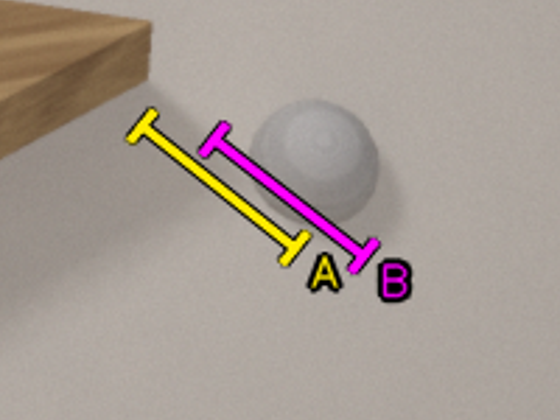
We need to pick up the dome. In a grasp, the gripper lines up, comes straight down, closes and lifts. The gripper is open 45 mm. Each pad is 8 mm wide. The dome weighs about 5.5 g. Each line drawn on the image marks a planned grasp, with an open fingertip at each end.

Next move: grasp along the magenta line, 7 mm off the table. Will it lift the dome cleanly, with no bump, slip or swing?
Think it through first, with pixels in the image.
Open fingertips: (214, 139) and (363, 256)
Way in: clear.
The fingers overlap it by 6 mm from their tips.
They meet a corner or a slope.
That's too steep for friction to hold.
Answer: No.
